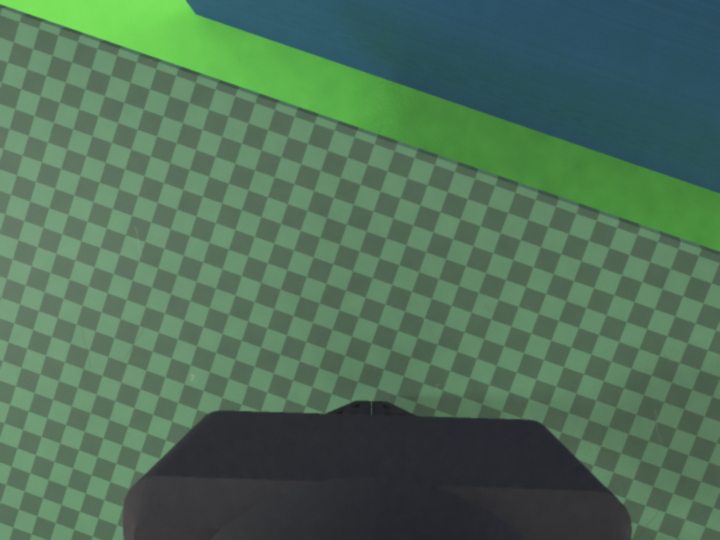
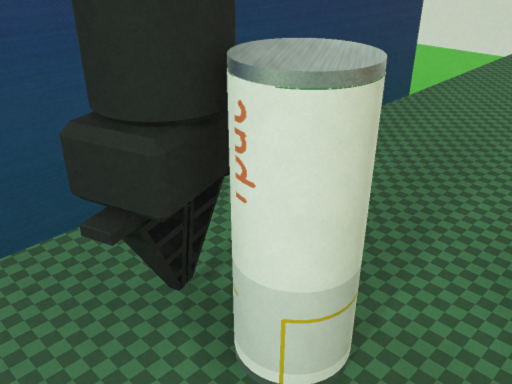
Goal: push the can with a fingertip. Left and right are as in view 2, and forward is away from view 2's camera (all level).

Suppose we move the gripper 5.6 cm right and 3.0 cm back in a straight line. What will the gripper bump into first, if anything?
The can
